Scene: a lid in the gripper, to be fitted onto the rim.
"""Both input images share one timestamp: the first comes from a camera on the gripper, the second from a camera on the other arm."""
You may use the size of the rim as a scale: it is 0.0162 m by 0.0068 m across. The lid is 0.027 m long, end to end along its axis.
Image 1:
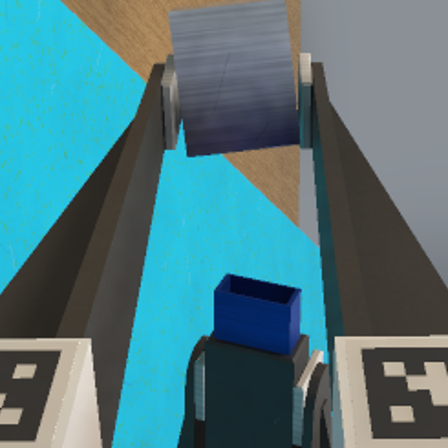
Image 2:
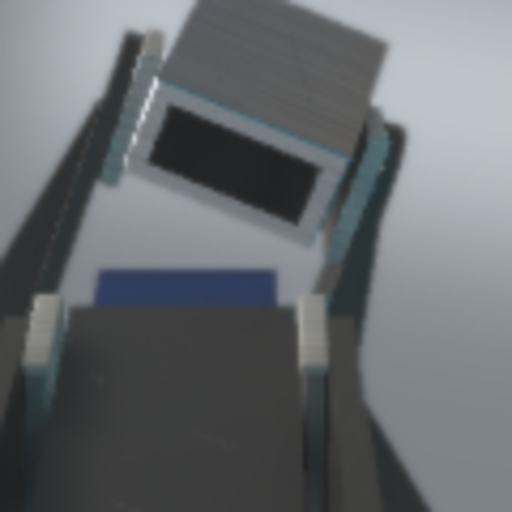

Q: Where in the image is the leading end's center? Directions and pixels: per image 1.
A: (244, 144)
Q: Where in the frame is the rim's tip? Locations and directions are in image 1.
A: (257, 289)
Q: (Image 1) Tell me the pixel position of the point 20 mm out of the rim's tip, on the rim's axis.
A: (258, 200)
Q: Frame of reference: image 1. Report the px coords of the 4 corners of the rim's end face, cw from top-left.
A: (226, 273), (301, 288), (290, 306), (213, 290)
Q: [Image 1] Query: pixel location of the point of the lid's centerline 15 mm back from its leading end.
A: (235, 67)
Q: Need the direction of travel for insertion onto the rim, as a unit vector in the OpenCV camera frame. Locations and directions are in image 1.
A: [-0.01, 0.93, 0.37]
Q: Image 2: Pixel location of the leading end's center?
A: (234, 165)
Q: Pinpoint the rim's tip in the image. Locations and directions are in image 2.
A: (188, 303)
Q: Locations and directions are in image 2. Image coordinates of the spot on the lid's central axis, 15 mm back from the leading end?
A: (262, 99)
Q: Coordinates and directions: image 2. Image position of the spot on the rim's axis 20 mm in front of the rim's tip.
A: (193, 225)
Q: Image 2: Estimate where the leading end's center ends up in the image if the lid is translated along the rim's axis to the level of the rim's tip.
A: (231, 276)
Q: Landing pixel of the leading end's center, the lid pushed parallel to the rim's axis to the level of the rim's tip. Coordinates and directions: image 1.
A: (244, 278)
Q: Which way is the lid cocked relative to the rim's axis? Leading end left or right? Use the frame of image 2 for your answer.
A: Left
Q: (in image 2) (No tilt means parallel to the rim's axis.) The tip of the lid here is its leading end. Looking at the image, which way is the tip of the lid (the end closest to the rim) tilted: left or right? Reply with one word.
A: left
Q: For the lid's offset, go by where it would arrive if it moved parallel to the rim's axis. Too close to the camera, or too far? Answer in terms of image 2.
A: Too close.
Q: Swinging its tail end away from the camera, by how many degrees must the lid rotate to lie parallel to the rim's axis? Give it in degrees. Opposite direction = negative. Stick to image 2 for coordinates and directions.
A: 10
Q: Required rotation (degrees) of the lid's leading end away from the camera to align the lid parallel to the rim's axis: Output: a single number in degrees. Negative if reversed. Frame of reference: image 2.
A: -10
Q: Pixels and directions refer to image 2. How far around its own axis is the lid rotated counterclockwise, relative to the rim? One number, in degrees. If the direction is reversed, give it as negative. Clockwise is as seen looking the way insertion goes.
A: 21
